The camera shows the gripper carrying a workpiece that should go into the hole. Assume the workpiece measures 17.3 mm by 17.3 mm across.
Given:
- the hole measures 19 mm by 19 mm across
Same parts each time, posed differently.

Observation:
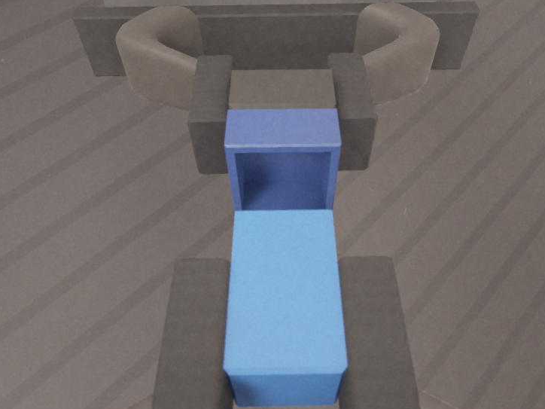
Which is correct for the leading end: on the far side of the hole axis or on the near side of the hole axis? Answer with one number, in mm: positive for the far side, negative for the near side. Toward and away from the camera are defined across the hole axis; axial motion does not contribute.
0

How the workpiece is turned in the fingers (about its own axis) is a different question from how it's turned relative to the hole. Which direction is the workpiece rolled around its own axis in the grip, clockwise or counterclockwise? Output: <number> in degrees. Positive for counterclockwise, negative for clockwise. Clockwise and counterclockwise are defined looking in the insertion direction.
0

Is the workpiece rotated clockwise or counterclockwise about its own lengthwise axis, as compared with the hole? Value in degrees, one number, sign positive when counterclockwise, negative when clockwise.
0

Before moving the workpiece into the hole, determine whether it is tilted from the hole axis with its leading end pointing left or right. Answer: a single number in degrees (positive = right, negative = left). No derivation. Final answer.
0

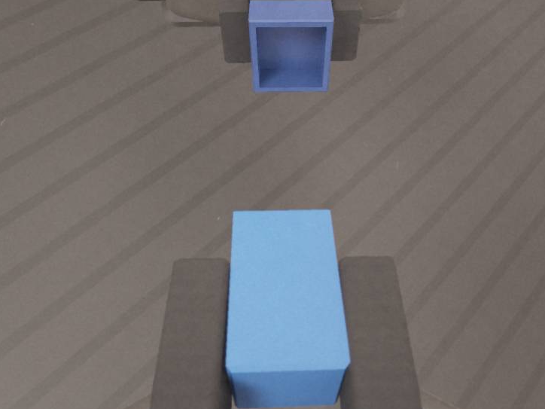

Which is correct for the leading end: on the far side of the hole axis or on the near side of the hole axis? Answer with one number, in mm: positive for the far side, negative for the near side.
-1

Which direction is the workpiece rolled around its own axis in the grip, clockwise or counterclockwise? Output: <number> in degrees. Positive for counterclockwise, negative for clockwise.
-1

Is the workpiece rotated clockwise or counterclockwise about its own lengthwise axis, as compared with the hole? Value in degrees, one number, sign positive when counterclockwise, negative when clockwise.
-1

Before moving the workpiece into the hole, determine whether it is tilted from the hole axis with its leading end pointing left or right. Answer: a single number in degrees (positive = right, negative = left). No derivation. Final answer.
-1

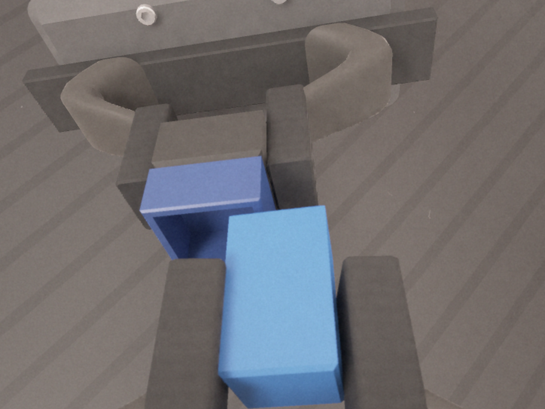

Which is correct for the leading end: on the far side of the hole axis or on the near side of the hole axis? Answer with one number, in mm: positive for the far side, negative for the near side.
-5

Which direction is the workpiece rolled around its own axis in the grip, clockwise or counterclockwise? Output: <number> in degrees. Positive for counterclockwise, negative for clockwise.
+9

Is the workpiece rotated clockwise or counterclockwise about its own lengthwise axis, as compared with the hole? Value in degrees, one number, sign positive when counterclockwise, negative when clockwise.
+1

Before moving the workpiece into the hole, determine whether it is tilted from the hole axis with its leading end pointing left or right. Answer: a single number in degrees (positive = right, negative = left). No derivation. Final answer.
0

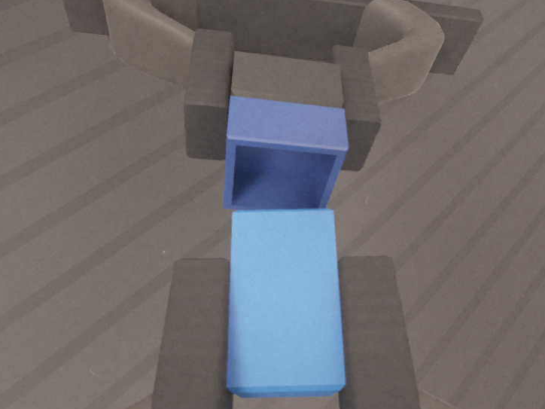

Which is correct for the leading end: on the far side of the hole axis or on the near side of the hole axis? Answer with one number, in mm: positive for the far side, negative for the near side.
0

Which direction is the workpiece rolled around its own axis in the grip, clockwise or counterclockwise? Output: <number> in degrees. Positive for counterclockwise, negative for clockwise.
0

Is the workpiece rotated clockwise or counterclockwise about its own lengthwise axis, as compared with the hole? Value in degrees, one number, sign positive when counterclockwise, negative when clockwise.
+8

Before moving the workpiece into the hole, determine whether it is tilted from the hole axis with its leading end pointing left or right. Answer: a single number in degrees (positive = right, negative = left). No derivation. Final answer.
-1

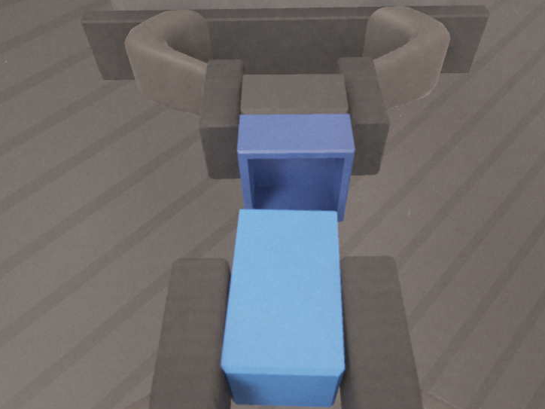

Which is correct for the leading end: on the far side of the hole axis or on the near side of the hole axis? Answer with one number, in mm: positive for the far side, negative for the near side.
0

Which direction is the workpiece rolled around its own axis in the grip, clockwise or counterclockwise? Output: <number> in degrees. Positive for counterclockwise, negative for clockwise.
0

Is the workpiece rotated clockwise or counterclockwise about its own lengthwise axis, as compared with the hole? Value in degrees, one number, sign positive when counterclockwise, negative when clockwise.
0

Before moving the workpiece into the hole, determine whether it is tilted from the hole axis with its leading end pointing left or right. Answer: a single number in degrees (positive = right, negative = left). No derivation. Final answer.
+3

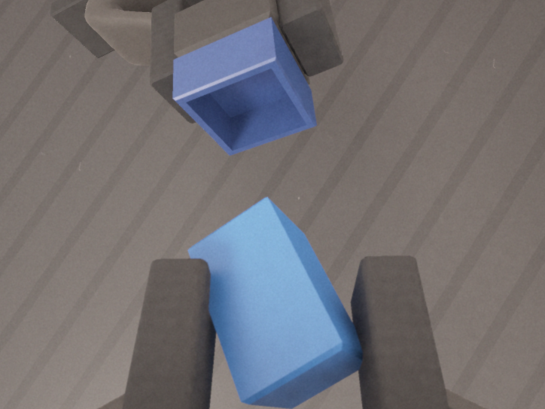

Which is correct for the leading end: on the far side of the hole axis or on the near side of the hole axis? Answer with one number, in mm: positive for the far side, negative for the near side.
+4

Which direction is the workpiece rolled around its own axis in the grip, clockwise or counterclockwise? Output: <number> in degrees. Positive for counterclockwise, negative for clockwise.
+26

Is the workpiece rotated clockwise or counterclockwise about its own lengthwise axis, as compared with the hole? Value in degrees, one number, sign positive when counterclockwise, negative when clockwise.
0

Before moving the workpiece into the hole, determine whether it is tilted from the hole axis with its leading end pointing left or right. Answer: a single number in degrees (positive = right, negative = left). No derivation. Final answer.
-17

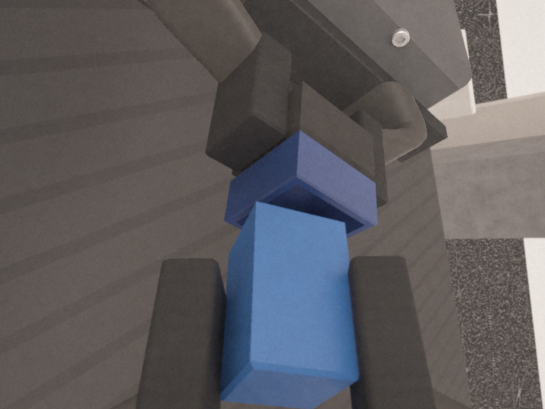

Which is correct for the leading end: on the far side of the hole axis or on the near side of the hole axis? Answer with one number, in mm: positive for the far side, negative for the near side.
-3

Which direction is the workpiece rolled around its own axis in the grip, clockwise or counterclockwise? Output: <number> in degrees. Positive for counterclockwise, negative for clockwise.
-22

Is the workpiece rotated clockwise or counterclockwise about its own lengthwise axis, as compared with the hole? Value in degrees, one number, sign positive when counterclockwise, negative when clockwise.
+20

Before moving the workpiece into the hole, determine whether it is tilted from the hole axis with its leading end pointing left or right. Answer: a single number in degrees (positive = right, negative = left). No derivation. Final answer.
-4

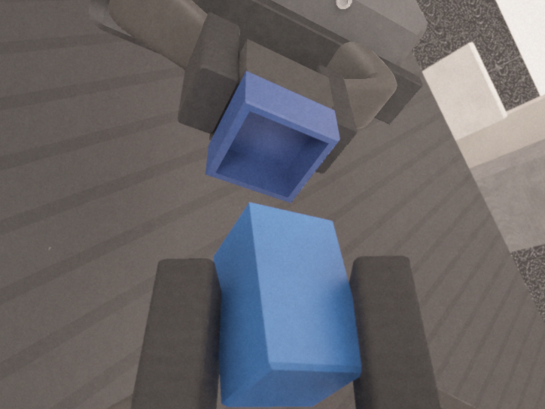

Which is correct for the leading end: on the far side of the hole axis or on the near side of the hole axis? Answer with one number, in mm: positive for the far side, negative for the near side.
+1

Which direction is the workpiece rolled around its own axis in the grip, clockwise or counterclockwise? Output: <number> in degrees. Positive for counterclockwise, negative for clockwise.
-28

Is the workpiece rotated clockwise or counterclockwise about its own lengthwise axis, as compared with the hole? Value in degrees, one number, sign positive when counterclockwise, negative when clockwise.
0

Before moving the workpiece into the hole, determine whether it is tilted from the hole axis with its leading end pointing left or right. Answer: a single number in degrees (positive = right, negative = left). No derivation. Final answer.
-6
